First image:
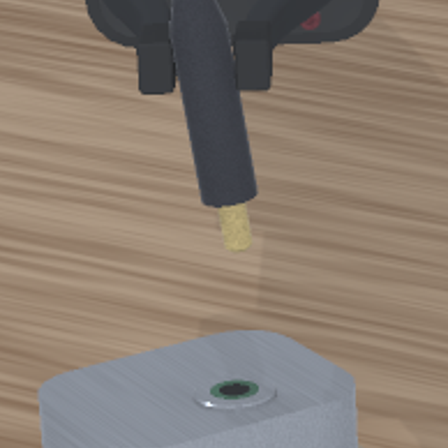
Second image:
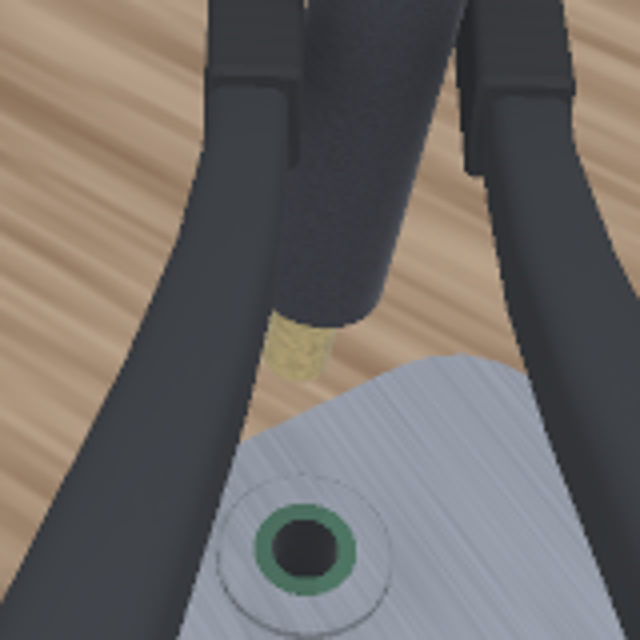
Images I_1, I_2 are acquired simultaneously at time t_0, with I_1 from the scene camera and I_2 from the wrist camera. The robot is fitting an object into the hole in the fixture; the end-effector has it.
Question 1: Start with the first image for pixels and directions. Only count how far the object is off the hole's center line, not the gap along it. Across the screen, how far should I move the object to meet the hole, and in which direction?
2 mm to the left

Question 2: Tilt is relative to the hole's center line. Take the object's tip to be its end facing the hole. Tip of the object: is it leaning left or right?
Right.

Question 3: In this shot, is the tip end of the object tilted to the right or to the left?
It's tilted to the right.

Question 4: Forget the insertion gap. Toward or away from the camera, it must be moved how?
Toward the camera

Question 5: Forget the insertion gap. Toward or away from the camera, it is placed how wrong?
Too far away from the camera

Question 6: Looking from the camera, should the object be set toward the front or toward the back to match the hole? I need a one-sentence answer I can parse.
It should be set toward the front.
